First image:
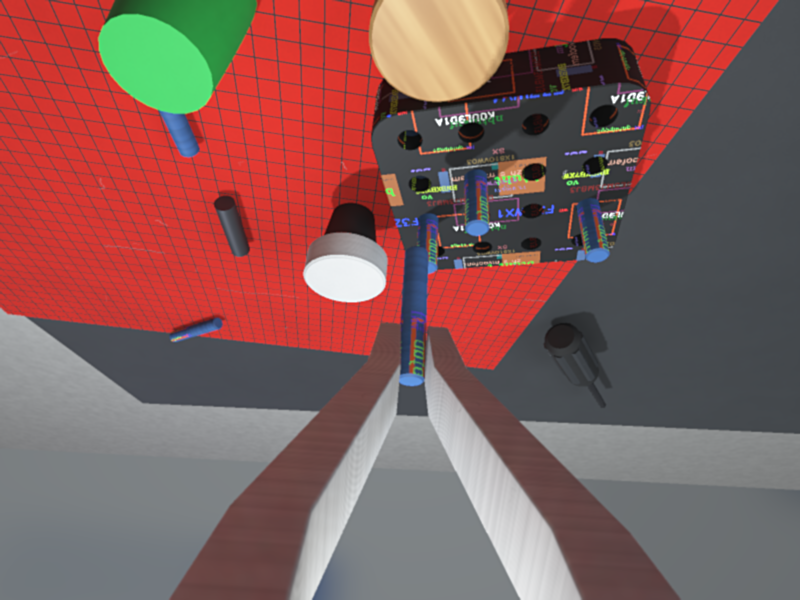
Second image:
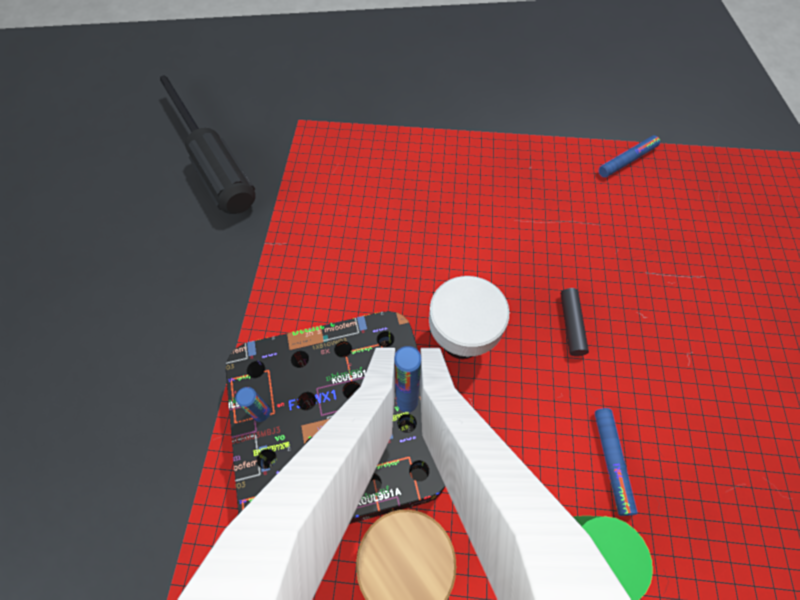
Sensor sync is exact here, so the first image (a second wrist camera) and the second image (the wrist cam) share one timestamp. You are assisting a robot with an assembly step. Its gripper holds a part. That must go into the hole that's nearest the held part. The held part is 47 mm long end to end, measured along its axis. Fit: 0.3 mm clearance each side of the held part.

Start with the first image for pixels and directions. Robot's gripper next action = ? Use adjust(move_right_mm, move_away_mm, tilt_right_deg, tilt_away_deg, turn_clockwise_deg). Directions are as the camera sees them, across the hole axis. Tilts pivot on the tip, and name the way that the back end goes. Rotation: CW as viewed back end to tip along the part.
adjust(0.0, -0.1, 0, 0, 0)
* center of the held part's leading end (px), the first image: [416, 252]
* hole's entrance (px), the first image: [419, 184]
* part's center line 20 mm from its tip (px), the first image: [414, 302]
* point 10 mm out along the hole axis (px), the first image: [419, 204]
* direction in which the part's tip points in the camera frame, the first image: [0.06, -0.85, 0.52]
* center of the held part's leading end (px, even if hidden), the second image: [407, 402]
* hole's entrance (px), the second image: [407, 423]
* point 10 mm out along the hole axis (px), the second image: [407, 417]
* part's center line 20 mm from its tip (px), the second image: [407, 386]
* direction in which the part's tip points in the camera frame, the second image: [0.01, 0.47, 0.88]
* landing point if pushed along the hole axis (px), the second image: [407, 422]
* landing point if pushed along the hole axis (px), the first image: [419, 184]
